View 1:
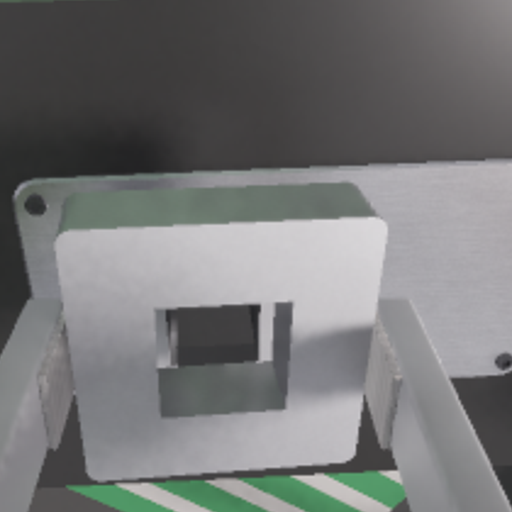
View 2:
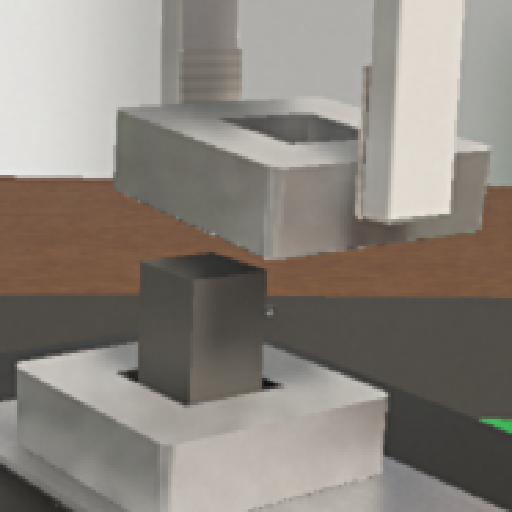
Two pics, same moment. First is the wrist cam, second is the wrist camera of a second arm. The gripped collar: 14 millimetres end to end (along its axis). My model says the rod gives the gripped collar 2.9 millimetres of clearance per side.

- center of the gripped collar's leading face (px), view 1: (214, 315)
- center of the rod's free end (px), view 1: (216, 377)
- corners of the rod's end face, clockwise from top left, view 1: (176, 347), (254, 343), (255, 405), (180, 409)
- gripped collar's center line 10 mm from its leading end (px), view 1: (221, 346)
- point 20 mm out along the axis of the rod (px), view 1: (220, 443)
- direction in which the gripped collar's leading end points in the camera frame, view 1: [-0.11, -0.55, 0.83]
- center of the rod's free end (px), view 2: (203, 265)
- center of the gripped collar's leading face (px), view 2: (293, 209)
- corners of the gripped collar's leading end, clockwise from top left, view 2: (107, 187), (312, 168), (485, 231), (268, 261)
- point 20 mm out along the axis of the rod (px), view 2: (208, 148)
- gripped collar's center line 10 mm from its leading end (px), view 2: (298, 153)
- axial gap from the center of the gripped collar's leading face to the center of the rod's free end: 8.1 mm
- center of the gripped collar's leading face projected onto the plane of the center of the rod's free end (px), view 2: (290, 254)
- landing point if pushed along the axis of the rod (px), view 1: (213, 293)

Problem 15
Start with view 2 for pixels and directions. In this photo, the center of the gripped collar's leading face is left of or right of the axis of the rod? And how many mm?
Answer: right, 14.9 mm

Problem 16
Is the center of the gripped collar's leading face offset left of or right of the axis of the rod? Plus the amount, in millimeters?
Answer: right, 14.9 mm

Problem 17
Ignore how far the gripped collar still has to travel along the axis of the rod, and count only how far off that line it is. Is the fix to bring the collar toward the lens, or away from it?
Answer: Toward the lens, 12.2 mm.

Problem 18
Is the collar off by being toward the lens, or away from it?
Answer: Away from the lens, 12.2 mm.

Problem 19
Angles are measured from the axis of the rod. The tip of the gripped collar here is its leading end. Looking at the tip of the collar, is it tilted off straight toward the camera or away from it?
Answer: Away

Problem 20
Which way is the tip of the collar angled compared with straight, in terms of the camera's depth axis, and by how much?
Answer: Away from the camera, 3.6°

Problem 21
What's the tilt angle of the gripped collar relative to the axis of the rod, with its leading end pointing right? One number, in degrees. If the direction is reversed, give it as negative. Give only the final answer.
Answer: -2.0

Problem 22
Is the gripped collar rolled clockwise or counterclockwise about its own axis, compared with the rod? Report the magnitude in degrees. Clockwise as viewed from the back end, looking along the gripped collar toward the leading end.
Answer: clockwise, 1.7°
